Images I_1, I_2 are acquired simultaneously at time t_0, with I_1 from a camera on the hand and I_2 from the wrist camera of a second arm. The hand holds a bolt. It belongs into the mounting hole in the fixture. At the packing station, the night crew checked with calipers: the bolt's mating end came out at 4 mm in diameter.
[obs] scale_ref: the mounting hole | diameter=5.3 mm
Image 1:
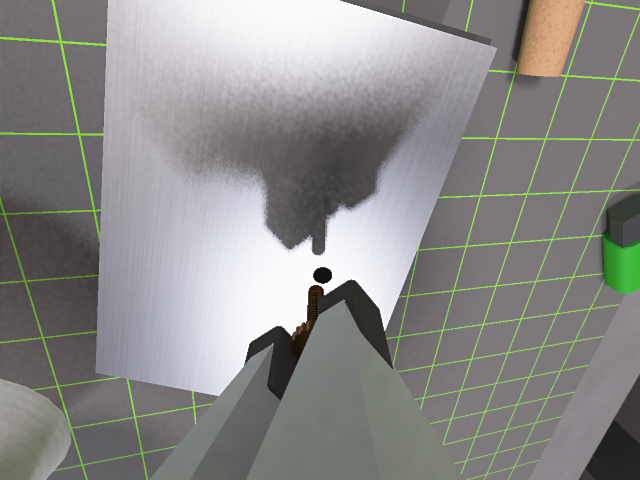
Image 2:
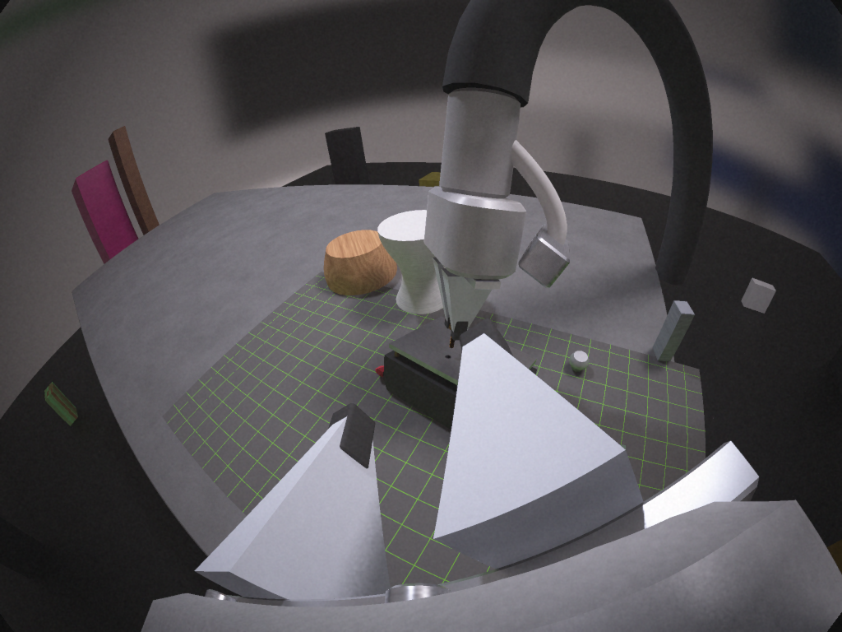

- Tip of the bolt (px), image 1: x=316, y=290
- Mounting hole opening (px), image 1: x=322, y=275
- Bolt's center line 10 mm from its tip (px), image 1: x=315, y=315
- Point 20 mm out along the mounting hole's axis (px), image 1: x=322, y=320
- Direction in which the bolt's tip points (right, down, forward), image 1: [0.00, -0.42, 0.91]
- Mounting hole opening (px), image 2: x=448, y=356
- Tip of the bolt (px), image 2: x=451, y=347
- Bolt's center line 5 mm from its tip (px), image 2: x=452, y=342
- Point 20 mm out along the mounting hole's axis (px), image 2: x=451, y=337
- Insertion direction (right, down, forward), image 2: [-0.08, 0.89, 0.45]
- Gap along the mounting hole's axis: 9.4 mm
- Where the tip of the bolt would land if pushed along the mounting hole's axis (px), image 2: x=449, y=356
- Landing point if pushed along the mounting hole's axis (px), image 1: x=316, y=271
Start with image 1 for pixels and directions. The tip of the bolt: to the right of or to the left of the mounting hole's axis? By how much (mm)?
1.7 mm left
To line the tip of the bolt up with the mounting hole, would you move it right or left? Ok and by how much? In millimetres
1.7 mm right
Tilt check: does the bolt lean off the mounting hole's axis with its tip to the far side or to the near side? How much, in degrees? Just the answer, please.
0 deg
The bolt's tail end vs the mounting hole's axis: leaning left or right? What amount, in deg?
0 deg
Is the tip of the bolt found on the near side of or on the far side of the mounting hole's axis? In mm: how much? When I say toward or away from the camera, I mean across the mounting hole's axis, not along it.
1.0 mm to the near side
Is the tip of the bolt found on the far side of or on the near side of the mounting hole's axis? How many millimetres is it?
1.0 mm to the near side
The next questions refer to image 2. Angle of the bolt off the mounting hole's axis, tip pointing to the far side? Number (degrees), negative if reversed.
0
